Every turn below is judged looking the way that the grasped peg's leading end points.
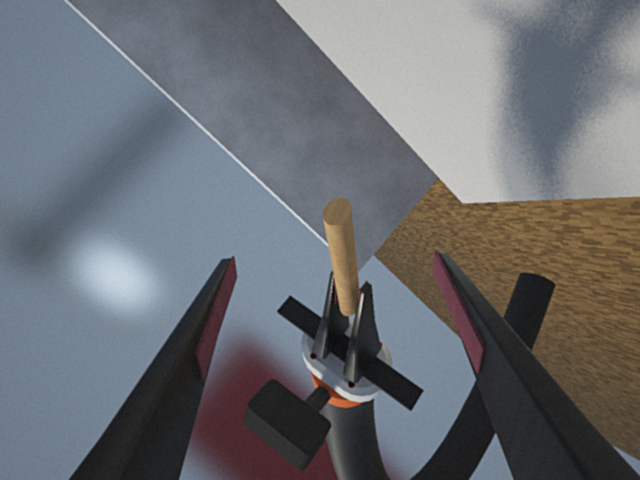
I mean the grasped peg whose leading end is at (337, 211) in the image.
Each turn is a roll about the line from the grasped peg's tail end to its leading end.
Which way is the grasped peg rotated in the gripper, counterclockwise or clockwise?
clockwise
